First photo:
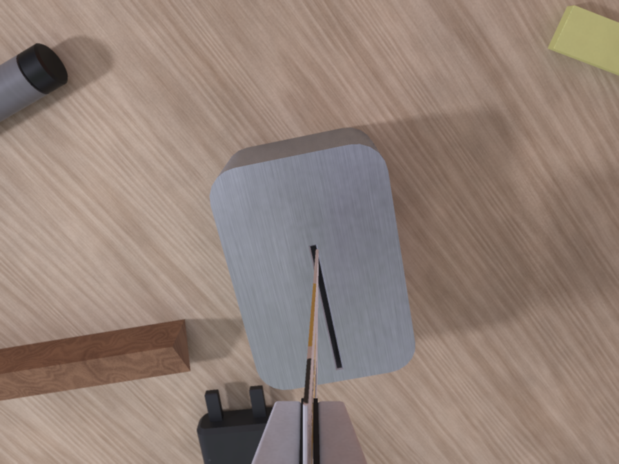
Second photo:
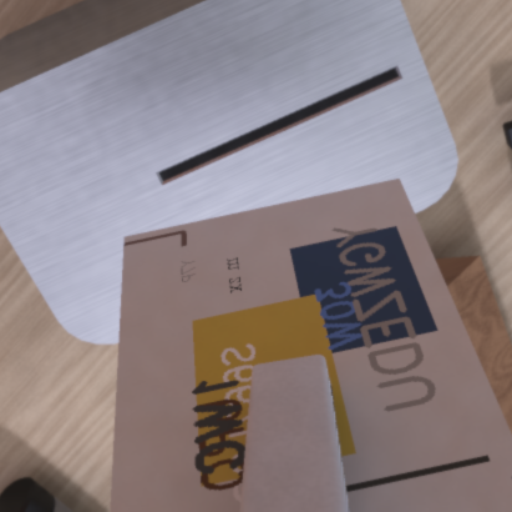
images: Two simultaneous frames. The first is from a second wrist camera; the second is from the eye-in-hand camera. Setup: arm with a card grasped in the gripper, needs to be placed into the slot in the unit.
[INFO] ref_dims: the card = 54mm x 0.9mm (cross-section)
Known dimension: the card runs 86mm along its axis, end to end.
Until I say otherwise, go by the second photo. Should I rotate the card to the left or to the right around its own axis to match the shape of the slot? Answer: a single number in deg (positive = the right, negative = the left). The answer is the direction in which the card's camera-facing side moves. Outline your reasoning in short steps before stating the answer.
Across its tip, its midline runs from (131,236) to (392,181)
Matched to the slot, that would run from (140,258) to (386,158)
So it's rolled about 12° to the right
Answer: -12

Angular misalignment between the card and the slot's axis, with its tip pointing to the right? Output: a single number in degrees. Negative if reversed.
3

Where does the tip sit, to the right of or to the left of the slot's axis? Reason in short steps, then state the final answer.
Tip at (262,208), slot at (279,125)
Gap along the axis ≈ 24.8 mm
Pushed straight in, it lands at (246,153)
Its miss has a component of 40.1 px to the left
Scale that way ≈ 4.67 px/mm
Offset = 40.1 / 4.67 = 8.6 mm
Answer: left

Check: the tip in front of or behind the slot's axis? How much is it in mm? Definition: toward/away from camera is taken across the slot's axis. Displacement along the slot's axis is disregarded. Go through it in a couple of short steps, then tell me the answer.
The second photo: tip at (262,208), slot at (279,125)
The first photo: tip at (316,323), slot at (327,310)
Let g be the gap along the axis, d the offset away from the second photo's camera, and s the offset to the right in the second photo
s ≈ -8.6 mm
In the second photo it looks 13.7 mm out along the axis: 0.43 g + 0.9 d + 0.04 s = 13.7
In the first photo it looks -3.9 mm across the axis (right is positive): -1.0 d + 0.03 s = -3.9
Solving: g = 25.0 mm, d = 3.6 mm
Answer: 3.6 mm behind

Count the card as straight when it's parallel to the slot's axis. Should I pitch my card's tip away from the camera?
Yes.

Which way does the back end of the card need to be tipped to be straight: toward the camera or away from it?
The back end needs to be tipped toward the camera.
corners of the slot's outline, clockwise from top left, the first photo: (310,246), (316,245), (342,368), (336,369)
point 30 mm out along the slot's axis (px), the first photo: (329,351)
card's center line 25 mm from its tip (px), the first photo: (314,360)
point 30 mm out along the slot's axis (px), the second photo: (304,191)
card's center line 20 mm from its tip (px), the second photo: (273,269)
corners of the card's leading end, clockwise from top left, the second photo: (131,234), (392,179), (392,183), (132,238)
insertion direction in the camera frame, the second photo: [-0.14, -0.35, 0.93]
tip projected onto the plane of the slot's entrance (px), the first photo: (315,291)

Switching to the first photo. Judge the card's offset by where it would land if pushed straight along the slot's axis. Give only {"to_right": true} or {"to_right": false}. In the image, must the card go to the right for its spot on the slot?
{"to_right": true}

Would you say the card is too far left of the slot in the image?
Yes

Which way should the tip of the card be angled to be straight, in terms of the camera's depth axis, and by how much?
Toward the camera, 3°

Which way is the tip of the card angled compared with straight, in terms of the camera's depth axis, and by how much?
Away from the camera, 3°
